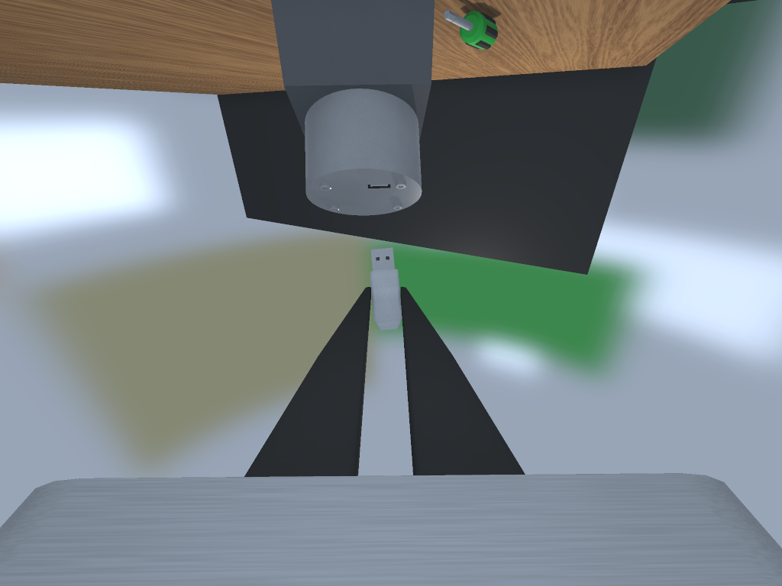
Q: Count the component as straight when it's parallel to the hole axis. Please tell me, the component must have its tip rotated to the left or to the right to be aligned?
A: To the right.
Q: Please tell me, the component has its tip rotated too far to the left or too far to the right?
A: Too far to the left.
